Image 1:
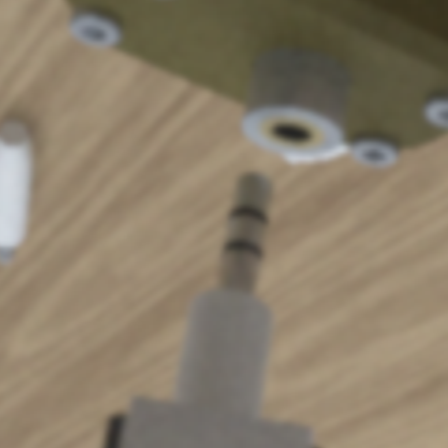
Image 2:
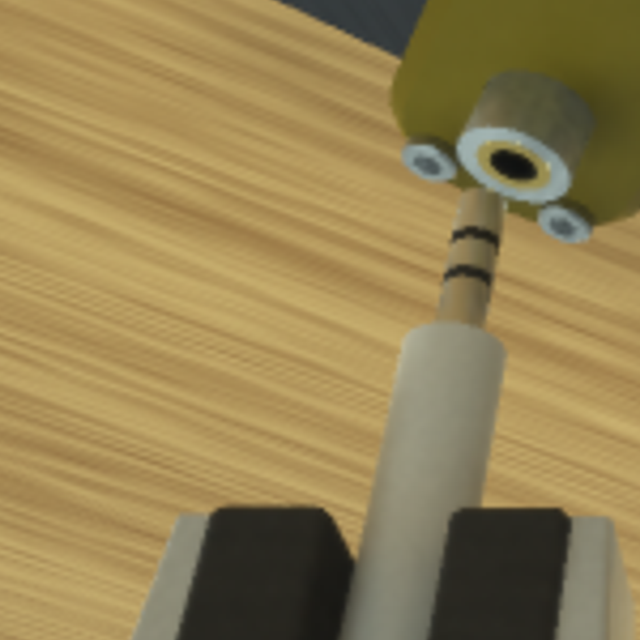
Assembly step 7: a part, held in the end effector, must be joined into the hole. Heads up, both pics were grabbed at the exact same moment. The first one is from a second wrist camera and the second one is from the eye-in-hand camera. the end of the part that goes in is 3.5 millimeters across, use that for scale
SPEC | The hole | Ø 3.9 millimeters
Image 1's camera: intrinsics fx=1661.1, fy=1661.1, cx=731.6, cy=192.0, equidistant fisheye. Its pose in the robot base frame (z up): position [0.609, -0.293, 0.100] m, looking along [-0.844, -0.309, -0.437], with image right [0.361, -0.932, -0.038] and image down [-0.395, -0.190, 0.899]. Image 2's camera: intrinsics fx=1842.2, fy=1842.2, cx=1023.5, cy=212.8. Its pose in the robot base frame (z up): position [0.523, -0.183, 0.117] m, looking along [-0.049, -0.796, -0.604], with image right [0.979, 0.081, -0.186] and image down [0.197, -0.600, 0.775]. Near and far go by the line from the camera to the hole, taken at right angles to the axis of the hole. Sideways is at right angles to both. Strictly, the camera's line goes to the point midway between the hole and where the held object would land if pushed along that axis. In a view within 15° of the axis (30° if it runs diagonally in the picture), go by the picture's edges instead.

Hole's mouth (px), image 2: (513,165)
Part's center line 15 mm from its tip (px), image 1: (230,324)
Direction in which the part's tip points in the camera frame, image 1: [-0.03, -0.79, 0.61]
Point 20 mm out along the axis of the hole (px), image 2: (416,375)
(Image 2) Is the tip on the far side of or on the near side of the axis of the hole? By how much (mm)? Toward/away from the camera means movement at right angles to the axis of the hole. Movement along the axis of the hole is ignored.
2.2 mm to the near side
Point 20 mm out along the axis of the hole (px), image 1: (257,343)
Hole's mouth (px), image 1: (291,132)
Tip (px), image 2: (484,196)
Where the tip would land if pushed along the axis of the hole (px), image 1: (265,127)
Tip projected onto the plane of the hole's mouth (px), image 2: (508,145)
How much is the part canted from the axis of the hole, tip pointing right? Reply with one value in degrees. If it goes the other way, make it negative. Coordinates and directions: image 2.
-11.0
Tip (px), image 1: (255,179)
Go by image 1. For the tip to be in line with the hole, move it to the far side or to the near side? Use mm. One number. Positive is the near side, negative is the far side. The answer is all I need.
-0.1
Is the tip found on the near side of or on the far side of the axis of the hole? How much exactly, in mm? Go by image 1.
0.1 mm to the near side
